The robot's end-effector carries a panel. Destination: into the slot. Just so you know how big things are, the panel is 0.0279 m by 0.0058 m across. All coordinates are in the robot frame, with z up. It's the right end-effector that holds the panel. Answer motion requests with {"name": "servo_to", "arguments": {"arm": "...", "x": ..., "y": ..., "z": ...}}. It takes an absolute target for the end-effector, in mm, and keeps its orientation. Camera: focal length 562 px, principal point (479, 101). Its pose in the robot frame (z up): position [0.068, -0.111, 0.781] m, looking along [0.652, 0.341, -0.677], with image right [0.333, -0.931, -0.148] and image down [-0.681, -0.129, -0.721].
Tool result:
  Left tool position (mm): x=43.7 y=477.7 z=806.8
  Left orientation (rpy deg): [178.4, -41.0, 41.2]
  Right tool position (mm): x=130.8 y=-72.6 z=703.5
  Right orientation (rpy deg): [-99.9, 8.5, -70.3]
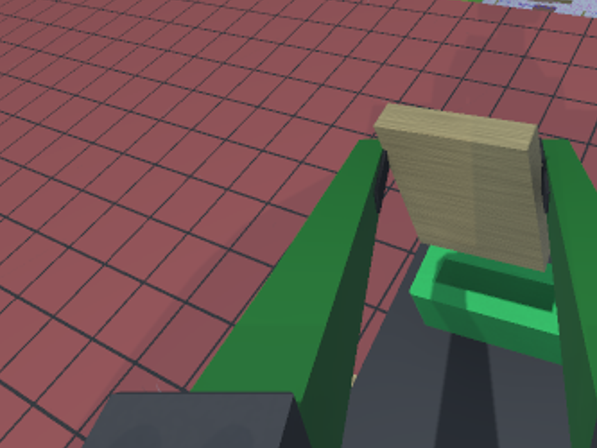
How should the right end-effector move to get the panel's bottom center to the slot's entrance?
{"name": "servo_to", "arguments": {"arm": "right", "x": 130.9, "y": -72.7, "z": 687.7}}
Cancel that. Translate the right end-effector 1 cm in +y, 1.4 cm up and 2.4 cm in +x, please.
{"name": "servo_to", "arguments": {"arm": "right", "x": 154.8, "y": -62.6, "z": 717.5}}
